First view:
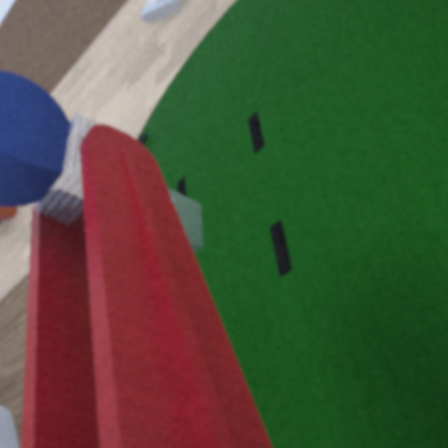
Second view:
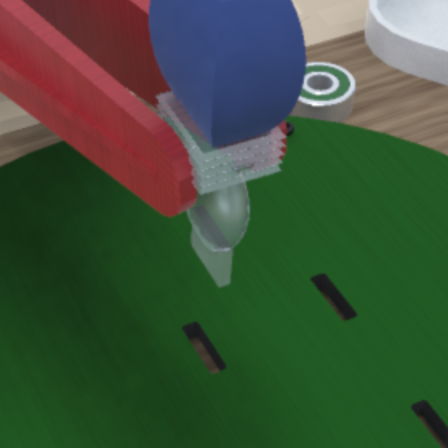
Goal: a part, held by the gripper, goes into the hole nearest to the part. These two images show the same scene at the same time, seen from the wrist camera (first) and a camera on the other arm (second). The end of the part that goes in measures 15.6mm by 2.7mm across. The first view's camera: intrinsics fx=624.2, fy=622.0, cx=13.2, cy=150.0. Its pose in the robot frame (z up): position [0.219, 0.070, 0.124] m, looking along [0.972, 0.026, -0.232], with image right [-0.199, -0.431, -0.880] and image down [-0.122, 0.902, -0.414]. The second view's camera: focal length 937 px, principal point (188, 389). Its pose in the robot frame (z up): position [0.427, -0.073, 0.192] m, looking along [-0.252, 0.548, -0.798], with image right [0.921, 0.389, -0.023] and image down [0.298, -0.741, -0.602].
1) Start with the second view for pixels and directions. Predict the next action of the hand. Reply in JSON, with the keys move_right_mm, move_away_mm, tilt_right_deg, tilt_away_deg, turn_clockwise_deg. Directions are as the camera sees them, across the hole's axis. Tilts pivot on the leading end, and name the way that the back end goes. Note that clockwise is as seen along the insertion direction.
{"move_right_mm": -1.7, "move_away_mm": -4.3, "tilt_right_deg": -3, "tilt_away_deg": 1, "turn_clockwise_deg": -1}
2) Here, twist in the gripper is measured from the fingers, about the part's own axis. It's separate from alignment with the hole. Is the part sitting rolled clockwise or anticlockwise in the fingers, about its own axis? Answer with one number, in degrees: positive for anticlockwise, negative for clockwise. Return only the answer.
-11
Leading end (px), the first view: (198, 227)
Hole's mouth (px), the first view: (280, 247)
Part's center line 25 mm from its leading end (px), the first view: (117, 190)
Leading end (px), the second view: (210, 264)
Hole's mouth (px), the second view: (203, 346)
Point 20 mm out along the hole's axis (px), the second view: (203, 293)
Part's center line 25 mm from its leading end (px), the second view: (215, 182)
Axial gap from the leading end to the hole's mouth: 25 mm
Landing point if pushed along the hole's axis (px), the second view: (210, 333)
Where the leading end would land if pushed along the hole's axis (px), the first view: (273, 262)
